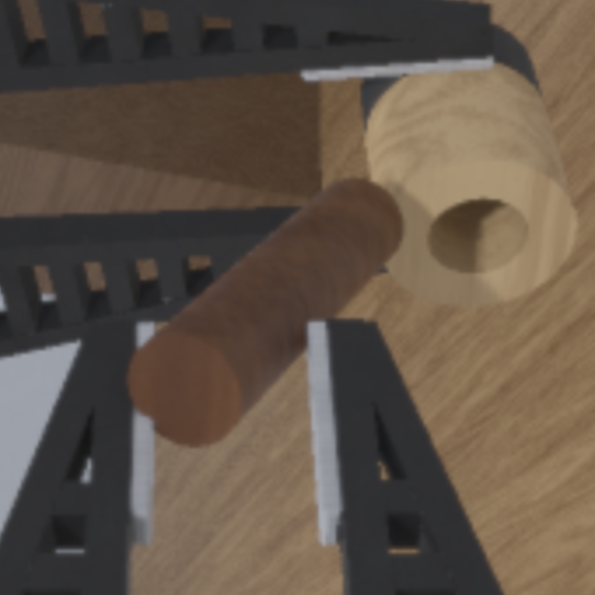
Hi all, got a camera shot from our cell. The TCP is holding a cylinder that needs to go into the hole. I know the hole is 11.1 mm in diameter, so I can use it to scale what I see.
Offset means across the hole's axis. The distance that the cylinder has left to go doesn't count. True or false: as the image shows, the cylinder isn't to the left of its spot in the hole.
False

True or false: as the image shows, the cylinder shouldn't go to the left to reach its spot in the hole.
True

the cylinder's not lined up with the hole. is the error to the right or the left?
to the left

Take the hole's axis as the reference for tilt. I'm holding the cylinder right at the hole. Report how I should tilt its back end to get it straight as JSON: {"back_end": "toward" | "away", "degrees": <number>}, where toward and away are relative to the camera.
{"back_end": "away", "degrees": 25}

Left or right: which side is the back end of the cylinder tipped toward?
Left

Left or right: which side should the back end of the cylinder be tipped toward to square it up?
Right

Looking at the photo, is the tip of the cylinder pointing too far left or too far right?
It's pointing too far right.

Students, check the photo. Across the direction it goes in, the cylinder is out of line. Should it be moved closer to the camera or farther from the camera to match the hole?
Farther

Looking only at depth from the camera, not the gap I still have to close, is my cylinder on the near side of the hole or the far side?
It's on the near side.
